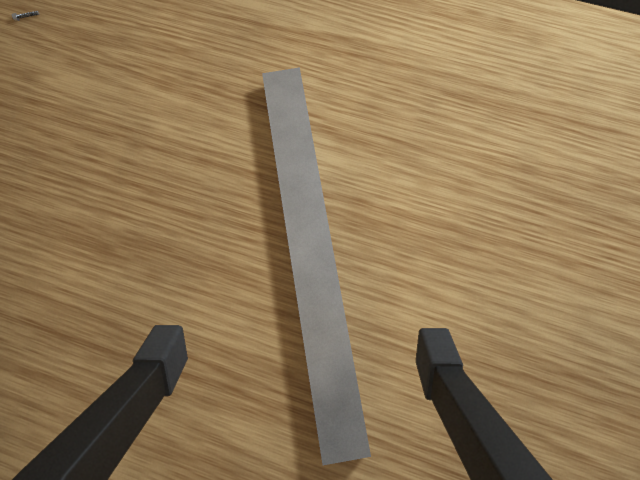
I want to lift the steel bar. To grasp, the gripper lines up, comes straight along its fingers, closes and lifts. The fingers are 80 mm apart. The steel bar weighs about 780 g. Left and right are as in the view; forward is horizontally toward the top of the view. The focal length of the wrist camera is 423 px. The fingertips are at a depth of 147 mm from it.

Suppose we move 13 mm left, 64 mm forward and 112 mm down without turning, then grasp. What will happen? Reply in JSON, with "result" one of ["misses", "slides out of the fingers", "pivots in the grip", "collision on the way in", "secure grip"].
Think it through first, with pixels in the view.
Open fingertips: [231, 246] and [355, 247]
Their height above the table: 9 mm
Way in: clear.
The fingers overlap it by 13 mm from their tips.
Width at the pads: 28 mm
Once gripped, the pads press on it about 10° from head-on.
Weight: about 780 g
Center of mass: [310, 243]
The pads can hold that.
Answer: {"result": "secure grip"}
